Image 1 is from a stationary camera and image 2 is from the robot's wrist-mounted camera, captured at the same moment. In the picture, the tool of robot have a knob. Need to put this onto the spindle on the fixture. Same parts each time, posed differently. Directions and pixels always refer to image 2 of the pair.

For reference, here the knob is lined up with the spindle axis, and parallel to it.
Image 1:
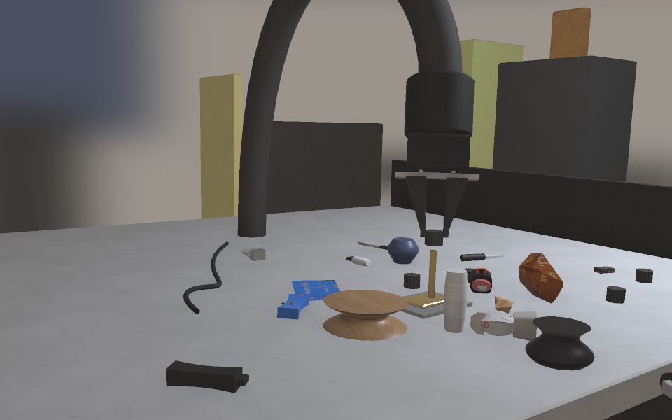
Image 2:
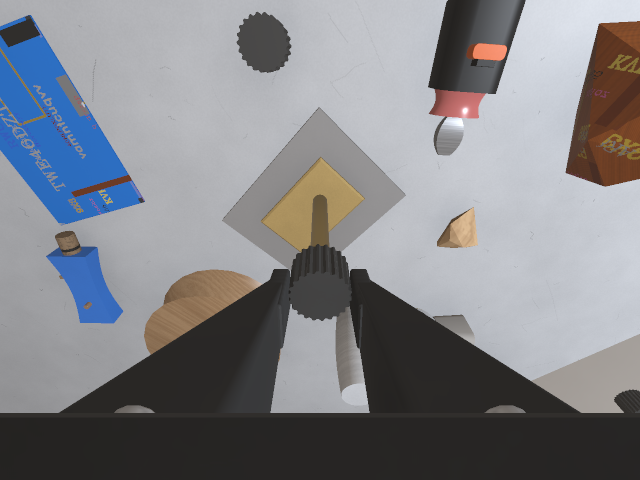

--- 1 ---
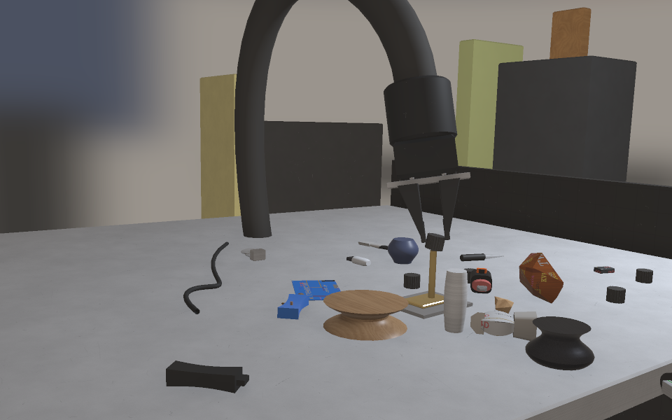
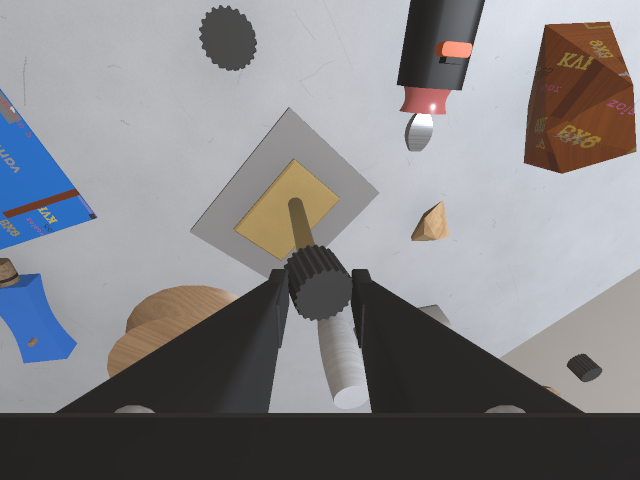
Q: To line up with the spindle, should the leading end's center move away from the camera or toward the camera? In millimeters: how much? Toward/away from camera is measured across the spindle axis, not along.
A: 1 mm toward

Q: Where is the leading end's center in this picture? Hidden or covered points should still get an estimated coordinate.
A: [310, 269]

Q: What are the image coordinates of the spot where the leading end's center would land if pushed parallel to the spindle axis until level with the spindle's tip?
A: [309, 265]

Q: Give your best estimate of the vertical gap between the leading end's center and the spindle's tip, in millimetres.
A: 2

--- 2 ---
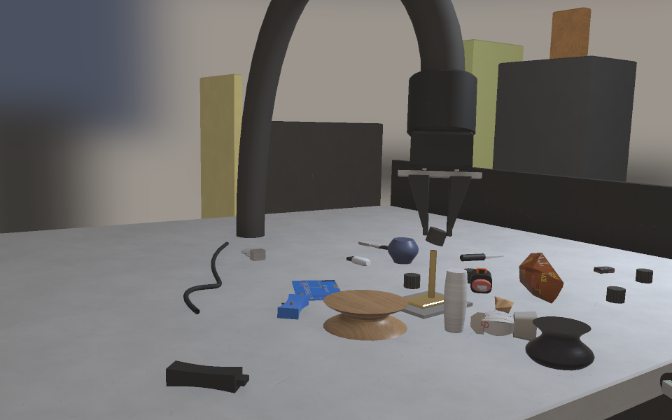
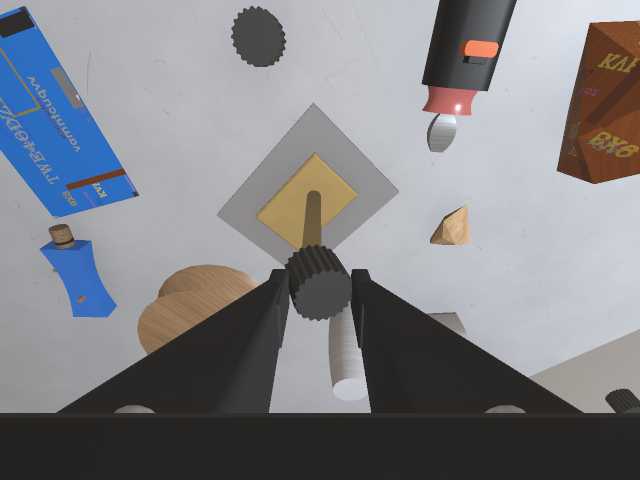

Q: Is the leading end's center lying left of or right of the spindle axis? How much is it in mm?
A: 0 mm

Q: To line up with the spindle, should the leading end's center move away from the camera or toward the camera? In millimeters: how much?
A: 2 mm toward

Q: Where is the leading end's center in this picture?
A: [311, 268]

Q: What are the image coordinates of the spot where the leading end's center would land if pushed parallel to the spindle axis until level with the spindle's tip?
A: [311, 255]

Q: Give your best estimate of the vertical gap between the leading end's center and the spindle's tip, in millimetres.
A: 9

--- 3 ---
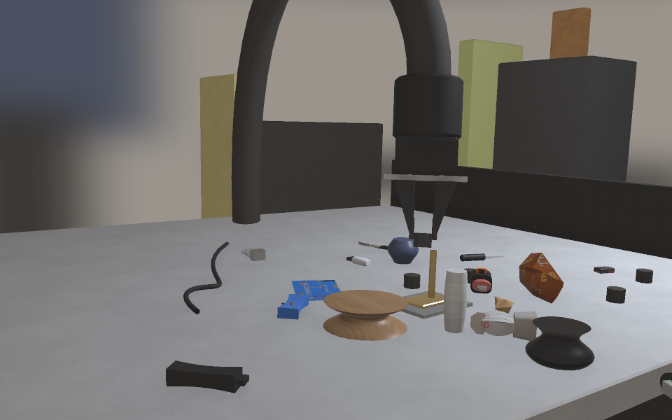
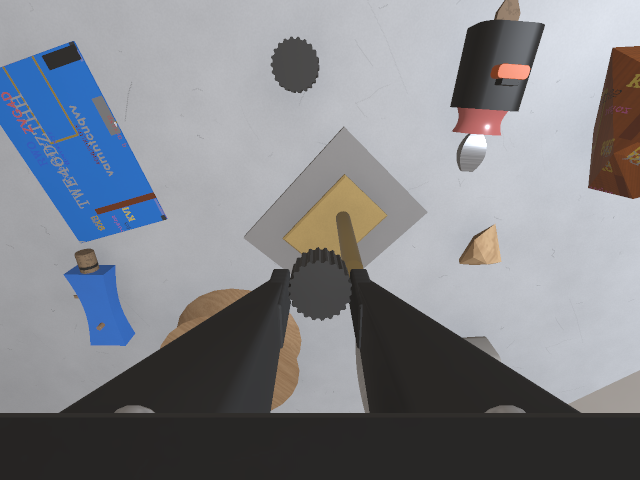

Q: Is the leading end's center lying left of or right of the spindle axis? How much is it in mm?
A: 12 mm left

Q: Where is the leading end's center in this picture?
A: [319, 274]

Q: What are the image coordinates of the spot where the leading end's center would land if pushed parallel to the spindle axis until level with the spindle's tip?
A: [319, 269]

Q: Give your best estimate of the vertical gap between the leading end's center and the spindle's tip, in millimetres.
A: 3

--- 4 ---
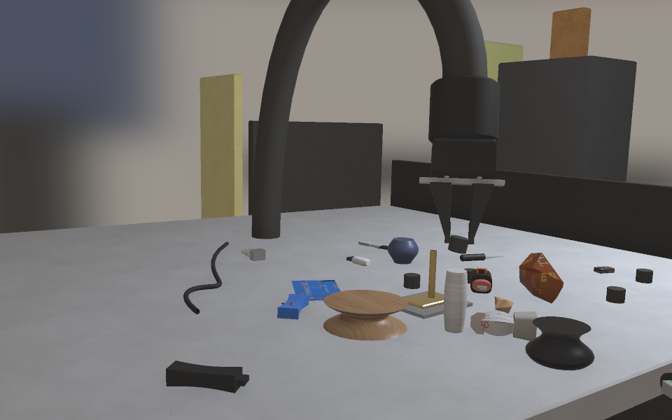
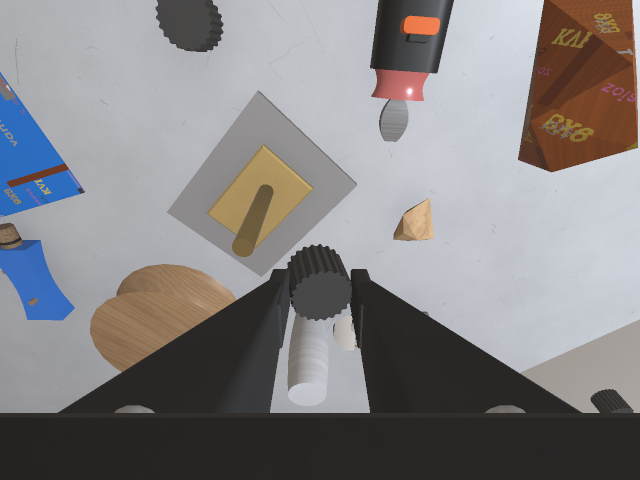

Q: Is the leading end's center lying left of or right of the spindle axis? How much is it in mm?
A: 26 mm right

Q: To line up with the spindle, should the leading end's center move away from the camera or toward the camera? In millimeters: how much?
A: 1 mm toward

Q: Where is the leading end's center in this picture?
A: [314, 268]

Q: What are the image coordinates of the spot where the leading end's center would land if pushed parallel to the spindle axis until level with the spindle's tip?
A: [314, 265]

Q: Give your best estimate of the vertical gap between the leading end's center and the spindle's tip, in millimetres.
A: 2
